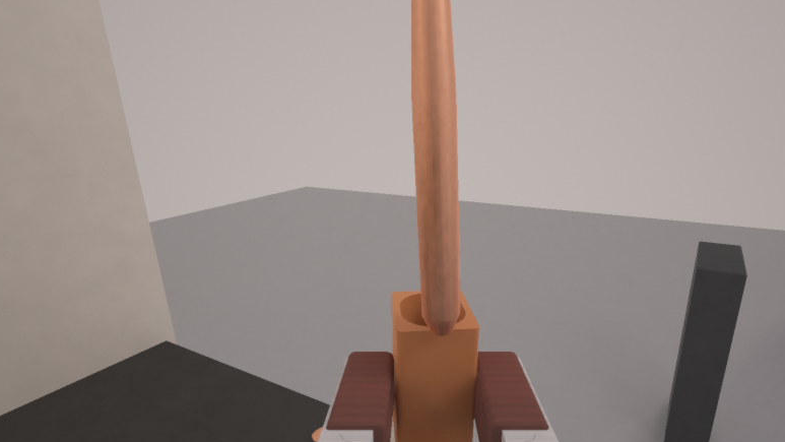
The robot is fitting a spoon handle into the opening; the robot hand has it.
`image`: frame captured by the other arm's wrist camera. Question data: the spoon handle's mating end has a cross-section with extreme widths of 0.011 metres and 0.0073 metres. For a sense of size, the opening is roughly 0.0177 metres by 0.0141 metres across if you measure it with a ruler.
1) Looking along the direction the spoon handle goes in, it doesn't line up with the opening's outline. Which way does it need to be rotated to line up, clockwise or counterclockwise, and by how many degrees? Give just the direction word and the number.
counterclockwise 15
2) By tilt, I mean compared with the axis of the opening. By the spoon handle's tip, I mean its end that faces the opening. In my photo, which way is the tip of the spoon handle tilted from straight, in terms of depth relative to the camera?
Toward the camera
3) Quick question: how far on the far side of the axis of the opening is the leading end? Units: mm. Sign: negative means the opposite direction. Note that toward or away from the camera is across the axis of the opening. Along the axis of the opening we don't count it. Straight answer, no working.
-10
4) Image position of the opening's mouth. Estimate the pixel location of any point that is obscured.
(432, 308)
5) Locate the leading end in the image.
(442, 328)
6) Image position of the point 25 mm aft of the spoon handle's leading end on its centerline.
(437, 204)
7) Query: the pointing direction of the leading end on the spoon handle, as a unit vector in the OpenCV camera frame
[0.05, 0.95, 0.30]
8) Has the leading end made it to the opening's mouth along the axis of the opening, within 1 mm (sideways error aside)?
yes
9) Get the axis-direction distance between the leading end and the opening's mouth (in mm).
0
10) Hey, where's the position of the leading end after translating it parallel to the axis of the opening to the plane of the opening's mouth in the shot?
(442, 329)
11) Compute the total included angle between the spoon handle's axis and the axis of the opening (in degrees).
4
